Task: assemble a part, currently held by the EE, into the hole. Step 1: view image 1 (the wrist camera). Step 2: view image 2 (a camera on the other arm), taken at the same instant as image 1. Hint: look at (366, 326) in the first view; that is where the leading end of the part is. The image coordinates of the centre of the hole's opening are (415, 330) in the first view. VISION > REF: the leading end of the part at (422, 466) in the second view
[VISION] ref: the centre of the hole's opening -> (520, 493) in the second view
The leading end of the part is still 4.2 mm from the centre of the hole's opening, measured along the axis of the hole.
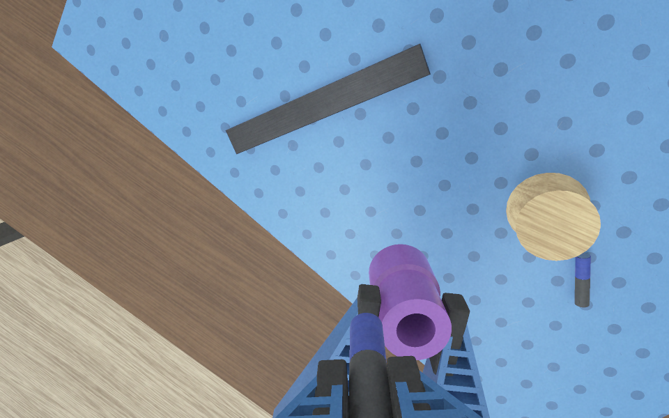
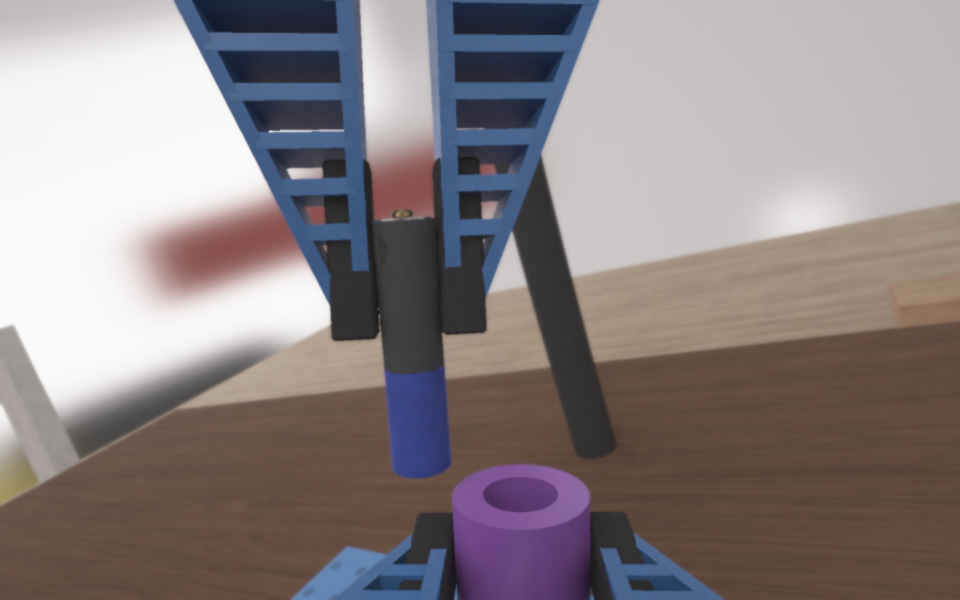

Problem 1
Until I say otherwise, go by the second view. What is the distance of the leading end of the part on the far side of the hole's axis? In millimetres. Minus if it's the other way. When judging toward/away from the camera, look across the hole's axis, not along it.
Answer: 3.7
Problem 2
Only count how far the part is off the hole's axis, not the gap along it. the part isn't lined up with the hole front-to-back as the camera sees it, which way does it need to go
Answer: forward, toward the camera
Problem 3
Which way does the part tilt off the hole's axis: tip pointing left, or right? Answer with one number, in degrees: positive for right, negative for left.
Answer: 1.2
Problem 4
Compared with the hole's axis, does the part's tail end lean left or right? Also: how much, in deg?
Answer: 1.2 degrees left
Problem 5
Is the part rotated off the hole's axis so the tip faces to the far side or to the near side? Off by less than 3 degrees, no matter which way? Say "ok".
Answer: ok
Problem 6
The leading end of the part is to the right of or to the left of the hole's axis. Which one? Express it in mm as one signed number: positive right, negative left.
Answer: -17.0
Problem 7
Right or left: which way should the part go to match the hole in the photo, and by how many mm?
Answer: Right, 17.0 mm
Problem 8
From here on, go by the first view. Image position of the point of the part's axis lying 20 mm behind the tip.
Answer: (368, 368)
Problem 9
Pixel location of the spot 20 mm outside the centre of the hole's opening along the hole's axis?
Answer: (427, 371)
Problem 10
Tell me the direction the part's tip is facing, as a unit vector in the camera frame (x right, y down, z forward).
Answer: [0.05, -0.31, 0.95]
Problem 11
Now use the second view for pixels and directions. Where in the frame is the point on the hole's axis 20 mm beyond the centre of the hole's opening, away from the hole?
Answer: (516, 381)
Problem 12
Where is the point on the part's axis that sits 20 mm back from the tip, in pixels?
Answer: (413, 357)
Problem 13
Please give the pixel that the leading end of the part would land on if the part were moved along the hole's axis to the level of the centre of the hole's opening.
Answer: (423, 488)
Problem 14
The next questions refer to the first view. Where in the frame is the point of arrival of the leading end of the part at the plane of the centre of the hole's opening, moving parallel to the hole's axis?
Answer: (365, 318)
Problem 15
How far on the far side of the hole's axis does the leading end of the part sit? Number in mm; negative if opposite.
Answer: -7.5
